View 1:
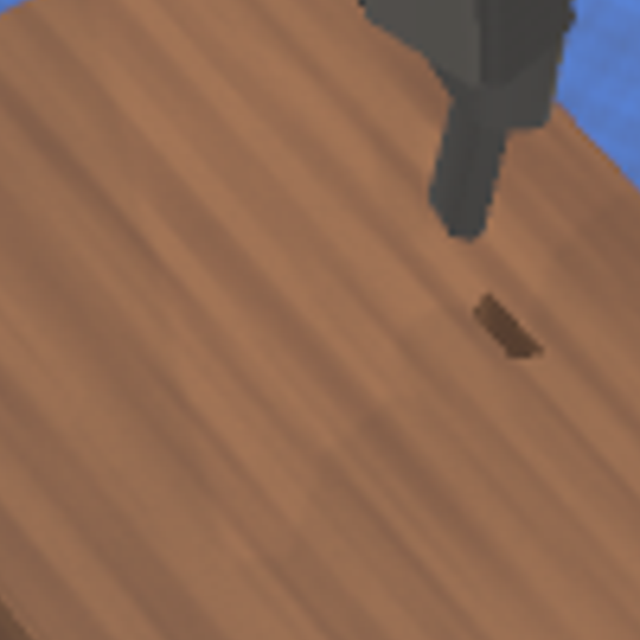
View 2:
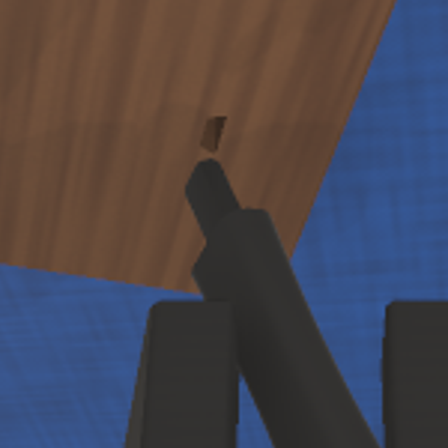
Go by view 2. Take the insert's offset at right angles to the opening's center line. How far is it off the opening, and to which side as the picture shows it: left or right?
1.5 mm to the left
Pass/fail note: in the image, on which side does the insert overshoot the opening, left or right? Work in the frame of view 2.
Left
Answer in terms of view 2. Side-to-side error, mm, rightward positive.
-1.5 mm
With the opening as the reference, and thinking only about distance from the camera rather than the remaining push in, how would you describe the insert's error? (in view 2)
Closer to the camera than the target
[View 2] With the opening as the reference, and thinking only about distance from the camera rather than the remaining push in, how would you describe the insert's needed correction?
Further from the camera
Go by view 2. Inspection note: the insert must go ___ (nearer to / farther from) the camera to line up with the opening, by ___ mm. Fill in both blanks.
Farther from, 3.5 mm
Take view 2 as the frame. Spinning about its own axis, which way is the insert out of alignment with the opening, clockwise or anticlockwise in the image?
It's out clockwise.
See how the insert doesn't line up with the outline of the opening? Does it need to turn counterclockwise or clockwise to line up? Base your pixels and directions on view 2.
counterclockwise
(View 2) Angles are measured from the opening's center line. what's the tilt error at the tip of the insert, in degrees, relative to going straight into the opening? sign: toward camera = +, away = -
-2.7°
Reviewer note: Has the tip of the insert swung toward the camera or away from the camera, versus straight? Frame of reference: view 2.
The tip has swung 2.7° away from the camera.
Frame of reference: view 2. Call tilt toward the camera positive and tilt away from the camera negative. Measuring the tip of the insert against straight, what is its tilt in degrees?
-2.7°
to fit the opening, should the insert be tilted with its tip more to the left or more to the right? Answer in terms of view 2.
right
